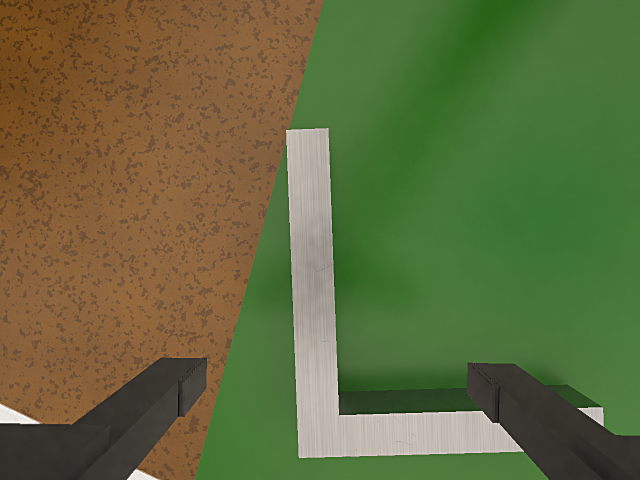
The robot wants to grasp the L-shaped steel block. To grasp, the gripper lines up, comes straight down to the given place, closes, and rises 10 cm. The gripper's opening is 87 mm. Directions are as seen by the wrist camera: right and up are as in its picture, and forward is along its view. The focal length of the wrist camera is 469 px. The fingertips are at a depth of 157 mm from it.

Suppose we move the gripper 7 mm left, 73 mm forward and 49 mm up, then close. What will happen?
It swings in the fingers, since they grip too far from its center of mass.

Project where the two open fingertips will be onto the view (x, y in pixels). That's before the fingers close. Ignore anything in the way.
(229, 230) and (406, 232)
